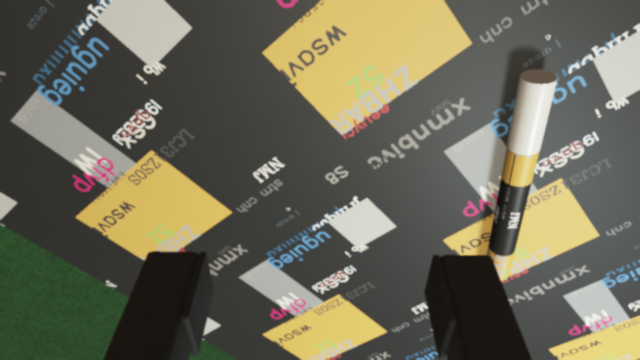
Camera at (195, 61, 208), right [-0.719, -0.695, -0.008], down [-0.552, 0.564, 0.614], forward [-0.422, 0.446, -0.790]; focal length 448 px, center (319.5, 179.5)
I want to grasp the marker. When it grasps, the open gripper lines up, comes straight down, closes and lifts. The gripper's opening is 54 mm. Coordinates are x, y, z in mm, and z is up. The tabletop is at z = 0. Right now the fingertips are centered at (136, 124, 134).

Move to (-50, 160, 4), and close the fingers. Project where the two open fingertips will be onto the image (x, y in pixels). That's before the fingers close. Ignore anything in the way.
(439, 275) and (517, 276)

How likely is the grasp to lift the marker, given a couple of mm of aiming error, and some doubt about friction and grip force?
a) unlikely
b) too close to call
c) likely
a

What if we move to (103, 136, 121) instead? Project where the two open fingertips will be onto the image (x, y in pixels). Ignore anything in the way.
(281, 306) and (453, 308)

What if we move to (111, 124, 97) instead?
(294, 221) and (455, 223)

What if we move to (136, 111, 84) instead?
(264, 133) and (431, 135)

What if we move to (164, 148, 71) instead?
(141, 128) and (293, 130)
